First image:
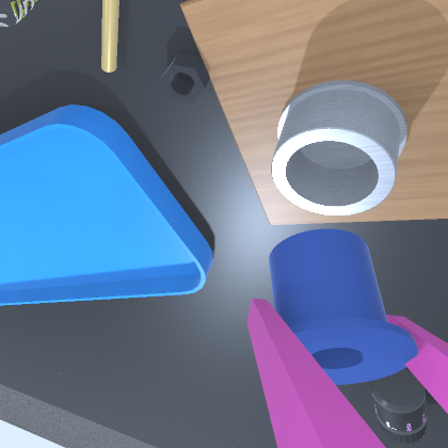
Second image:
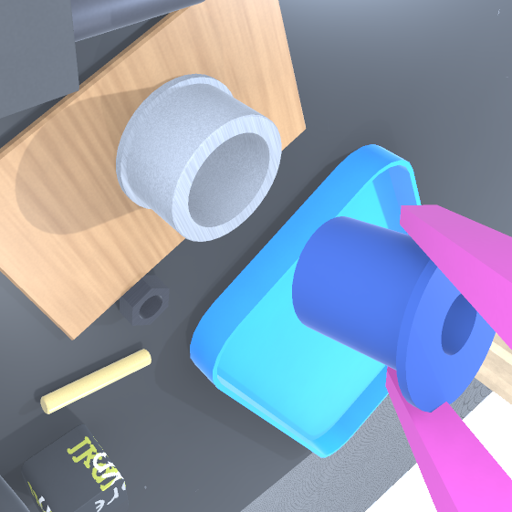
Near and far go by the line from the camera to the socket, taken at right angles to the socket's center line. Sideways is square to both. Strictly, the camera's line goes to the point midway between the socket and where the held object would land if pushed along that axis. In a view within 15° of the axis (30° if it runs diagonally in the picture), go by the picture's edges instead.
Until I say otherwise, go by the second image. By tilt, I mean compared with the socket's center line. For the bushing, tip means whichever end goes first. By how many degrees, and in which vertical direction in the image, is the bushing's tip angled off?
14° down
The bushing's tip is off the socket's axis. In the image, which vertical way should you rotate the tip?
Up
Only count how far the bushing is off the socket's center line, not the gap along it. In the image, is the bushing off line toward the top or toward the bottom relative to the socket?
Toward the bottom
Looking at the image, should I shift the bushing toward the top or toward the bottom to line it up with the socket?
Shift it toward the top of the image.
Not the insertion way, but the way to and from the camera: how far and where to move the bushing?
4.7 mm farther from the camera
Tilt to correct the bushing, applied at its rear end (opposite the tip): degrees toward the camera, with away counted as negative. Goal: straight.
-12°
